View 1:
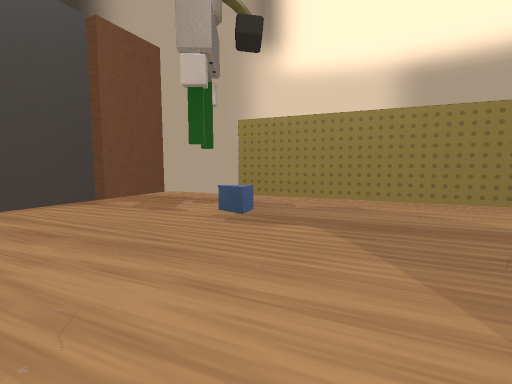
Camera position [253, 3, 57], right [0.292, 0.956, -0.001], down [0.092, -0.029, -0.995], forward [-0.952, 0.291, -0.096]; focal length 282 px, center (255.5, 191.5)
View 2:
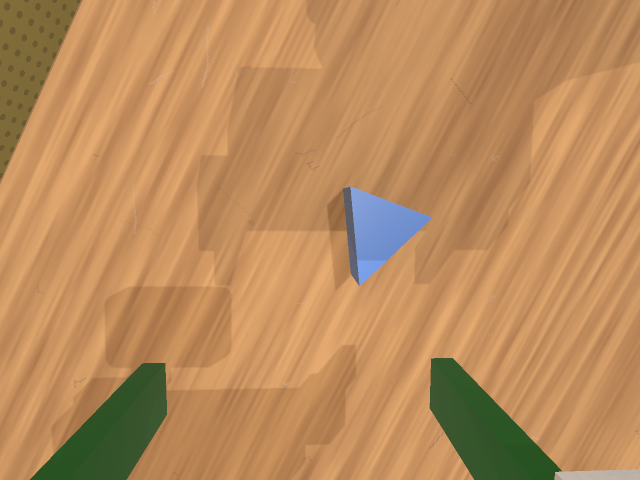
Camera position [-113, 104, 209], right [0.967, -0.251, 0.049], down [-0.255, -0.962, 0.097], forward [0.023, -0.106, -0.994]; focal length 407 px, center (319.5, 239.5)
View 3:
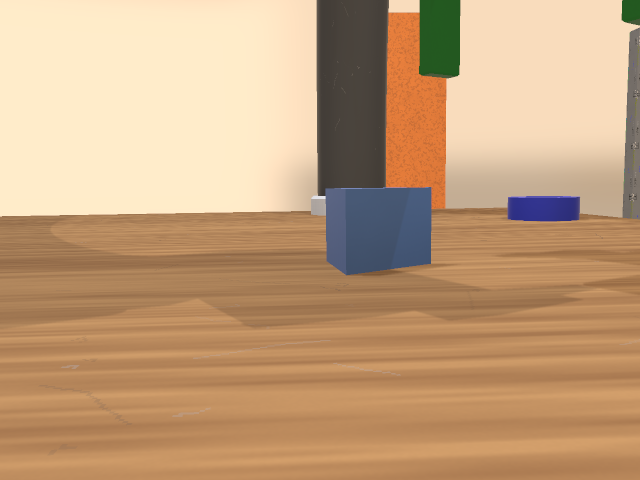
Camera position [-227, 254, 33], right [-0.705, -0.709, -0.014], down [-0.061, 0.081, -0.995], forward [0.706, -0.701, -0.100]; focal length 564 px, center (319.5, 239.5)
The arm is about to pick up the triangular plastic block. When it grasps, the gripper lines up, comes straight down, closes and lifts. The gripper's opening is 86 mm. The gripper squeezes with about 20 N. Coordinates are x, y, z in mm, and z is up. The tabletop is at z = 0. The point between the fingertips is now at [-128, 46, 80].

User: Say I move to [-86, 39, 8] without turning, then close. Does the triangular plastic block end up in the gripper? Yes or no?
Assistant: No
